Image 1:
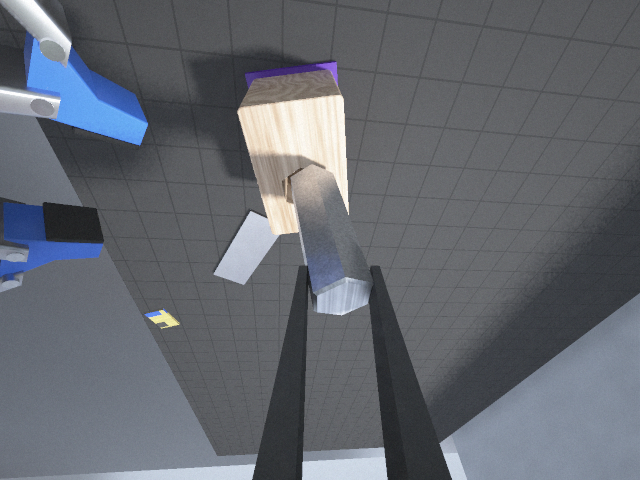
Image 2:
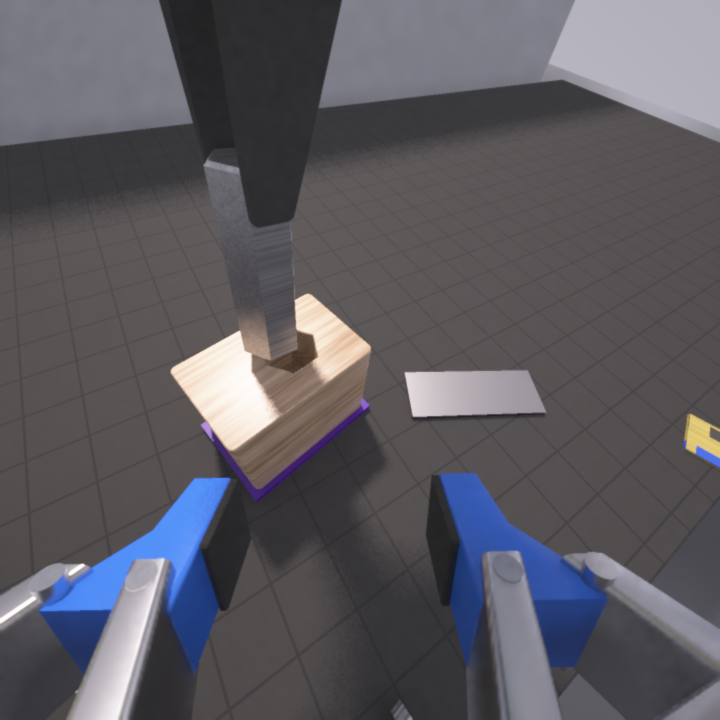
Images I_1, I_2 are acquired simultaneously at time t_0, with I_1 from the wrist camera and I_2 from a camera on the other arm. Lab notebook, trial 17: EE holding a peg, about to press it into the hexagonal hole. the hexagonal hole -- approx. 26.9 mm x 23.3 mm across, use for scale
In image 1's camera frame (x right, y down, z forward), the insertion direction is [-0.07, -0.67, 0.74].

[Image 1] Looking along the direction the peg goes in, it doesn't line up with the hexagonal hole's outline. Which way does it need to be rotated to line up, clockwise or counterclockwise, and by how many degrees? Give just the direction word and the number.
counterclockwise 5
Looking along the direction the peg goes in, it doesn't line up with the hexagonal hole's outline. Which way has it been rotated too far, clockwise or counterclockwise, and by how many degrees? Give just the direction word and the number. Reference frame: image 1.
clockwise 5
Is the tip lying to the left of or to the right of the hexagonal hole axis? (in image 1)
right
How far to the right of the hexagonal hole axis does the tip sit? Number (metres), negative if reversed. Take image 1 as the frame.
0.0044
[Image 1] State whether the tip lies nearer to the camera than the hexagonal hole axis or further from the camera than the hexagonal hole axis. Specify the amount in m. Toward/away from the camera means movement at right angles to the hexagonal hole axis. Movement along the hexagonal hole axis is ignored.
nearer, 0.0065 m
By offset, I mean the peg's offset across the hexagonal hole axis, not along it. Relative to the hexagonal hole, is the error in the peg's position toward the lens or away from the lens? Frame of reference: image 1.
Toward the lens
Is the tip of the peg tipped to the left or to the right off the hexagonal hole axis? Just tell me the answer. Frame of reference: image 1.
left
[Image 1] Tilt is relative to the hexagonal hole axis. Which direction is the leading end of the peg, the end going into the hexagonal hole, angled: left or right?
left
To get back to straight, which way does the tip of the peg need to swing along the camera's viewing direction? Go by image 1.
Away from the camera
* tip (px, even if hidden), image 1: [311, 183]
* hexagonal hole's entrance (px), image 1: [304, 189]
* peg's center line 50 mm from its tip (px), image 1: [330, 252]
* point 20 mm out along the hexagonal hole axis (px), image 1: [305, 209]
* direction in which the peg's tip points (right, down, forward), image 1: [-0.19, -0.73, 0.65]
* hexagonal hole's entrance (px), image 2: [290, 349]
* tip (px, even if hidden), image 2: [272, 342]
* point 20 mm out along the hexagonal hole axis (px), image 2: [286, 320]
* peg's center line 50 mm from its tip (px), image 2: [257, 235]
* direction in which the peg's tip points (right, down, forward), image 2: [-0.10, 0.70, 0.71]
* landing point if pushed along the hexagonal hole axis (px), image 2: [273, 349]
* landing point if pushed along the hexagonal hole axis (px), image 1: [311, 179]
